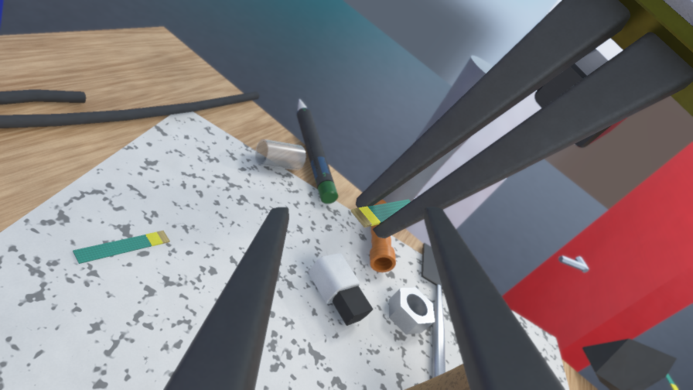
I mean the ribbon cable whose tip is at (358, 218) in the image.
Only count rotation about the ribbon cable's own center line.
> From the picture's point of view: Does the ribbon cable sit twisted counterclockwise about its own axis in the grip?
Yes

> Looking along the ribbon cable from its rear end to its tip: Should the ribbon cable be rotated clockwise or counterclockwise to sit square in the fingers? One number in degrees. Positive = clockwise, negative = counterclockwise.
-6
